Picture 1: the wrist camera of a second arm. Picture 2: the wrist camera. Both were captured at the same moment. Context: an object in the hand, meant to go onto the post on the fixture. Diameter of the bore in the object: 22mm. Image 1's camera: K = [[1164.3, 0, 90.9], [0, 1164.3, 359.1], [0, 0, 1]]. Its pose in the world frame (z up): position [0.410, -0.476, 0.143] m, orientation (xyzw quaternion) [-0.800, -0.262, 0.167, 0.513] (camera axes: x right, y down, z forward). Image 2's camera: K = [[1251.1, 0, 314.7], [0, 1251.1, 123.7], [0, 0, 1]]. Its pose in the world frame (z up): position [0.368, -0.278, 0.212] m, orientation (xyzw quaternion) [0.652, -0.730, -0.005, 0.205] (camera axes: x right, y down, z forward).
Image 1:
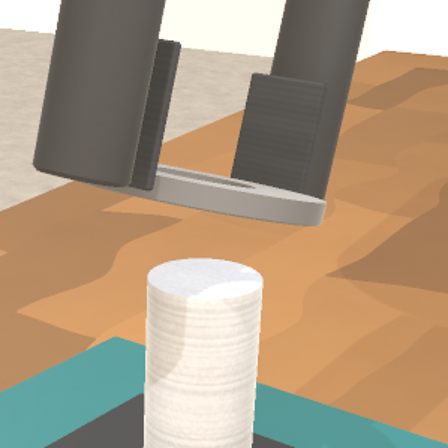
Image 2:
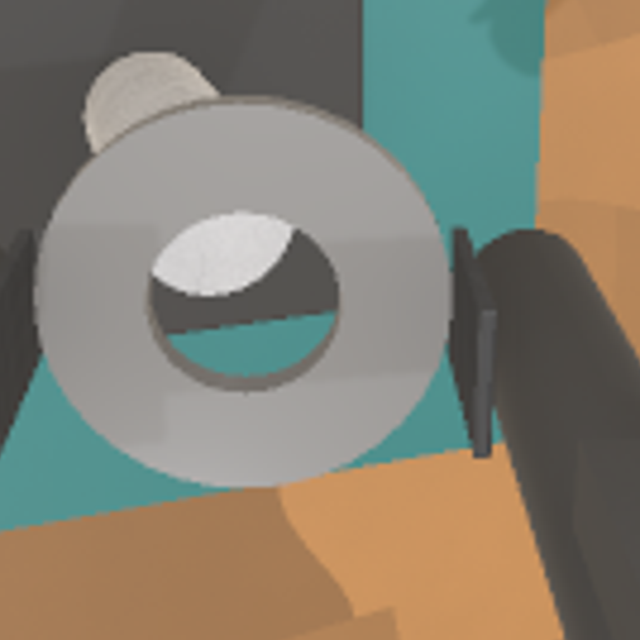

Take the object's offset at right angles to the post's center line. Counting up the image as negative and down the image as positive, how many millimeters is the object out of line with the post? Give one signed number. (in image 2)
+3.7 mm
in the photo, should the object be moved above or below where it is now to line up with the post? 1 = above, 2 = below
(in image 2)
1
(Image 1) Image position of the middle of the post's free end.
[204, 277]
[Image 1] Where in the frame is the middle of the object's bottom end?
[190, 198]
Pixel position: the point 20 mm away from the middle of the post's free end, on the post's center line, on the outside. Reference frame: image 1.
[209, 169]
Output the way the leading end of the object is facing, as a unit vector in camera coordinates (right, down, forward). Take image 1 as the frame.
[-0.18, 0.96, 0.21]
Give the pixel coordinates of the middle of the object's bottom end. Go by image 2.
[245, 290]
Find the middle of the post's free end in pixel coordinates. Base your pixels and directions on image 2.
[215, 218]
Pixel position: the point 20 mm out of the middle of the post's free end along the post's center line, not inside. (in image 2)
[255, 280]
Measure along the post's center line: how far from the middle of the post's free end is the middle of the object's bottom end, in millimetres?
14.1 mm
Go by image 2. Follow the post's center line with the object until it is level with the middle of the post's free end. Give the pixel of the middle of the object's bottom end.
[218, 245]
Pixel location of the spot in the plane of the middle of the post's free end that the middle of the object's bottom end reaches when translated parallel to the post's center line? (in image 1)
[187, 273]
